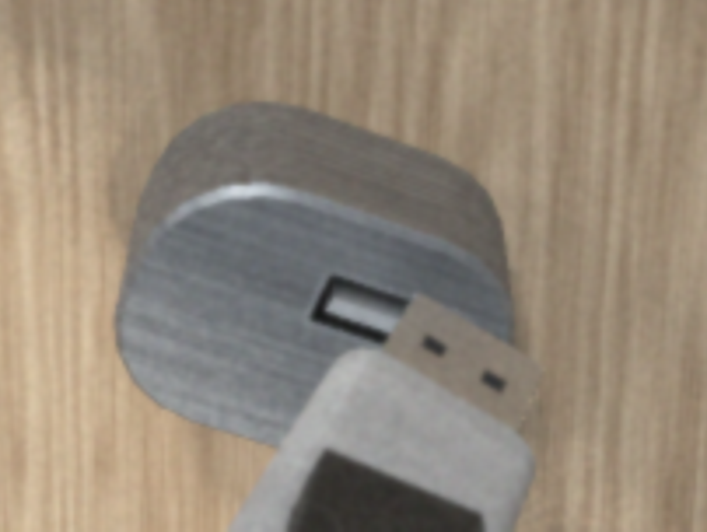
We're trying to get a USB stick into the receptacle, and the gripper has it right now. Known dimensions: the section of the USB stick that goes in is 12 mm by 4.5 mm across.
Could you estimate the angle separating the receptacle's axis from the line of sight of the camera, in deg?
34.8 degrees
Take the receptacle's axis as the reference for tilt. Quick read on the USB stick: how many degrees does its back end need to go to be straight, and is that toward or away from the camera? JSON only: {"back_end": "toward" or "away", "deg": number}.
{"back_end": "away", "deg": 7.6}
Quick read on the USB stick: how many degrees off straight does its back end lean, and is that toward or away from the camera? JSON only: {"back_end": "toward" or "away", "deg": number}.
{"back_end": "toward", "deg": 7.6}
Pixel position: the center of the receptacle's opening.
(387, 319)
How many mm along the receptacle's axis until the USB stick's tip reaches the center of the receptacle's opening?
5.1 mm
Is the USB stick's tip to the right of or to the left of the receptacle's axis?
Right
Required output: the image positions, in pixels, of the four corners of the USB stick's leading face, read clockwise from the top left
(417, 289), (547, 366), (522, 409), (393, 332)
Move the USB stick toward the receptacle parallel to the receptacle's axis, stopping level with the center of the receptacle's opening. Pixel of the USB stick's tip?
(466, 311)
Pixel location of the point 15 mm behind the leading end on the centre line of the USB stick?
(416, 452)
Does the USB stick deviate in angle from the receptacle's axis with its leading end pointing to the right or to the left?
Right
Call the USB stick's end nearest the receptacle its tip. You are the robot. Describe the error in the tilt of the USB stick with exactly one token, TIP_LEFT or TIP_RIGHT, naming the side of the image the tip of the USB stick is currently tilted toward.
TIP_RIGHT
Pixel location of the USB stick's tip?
(469, 349)
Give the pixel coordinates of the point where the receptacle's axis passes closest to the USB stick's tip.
(388, 358)
